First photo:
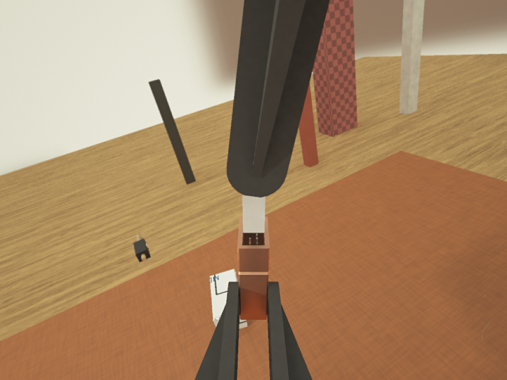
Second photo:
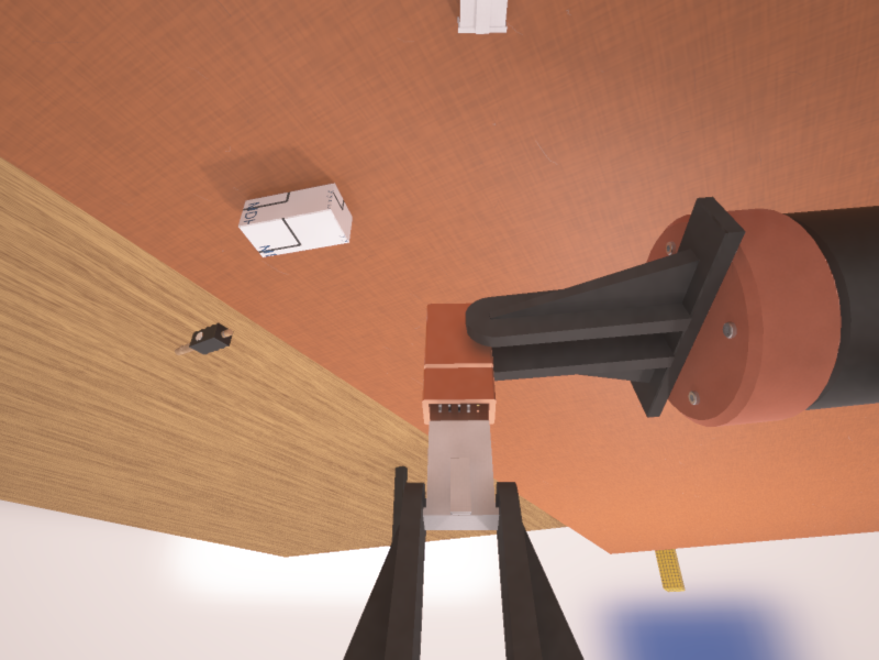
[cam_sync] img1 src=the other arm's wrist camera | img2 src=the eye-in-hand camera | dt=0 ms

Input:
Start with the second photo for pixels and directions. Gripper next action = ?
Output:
It's lined up and straight, so slide it straight in.
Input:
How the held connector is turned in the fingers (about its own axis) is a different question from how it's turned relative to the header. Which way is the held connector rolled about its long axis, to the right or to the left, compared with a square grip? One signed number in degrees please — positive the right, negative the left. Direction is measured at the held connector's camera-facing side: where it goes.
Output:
0
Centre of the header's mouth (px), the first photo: (253, 231)
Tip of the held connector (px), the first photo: (253, 220)
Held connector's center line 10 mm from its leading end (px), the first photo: (253, 200)
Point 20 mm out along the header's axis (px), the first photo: (253, 191)
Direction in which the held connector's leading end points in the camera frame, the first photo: [0.00, 0.87, 0.49]
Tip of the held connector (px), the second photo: (459, 428)
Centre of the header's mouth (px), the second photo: (459, 412)
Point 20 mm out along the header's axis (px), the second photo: (459, 470)
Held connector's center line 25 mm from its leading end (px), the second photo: (460, 506)
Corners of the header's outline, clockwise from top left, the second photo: (428, 403), (489, 403), (488, 420), (430, 421)
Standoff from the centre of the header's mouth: 5.9 mm
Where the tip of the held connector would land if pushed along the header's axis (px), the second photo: (459, 412)
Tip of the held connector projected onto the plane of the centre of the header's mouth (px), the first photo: (253, 231)
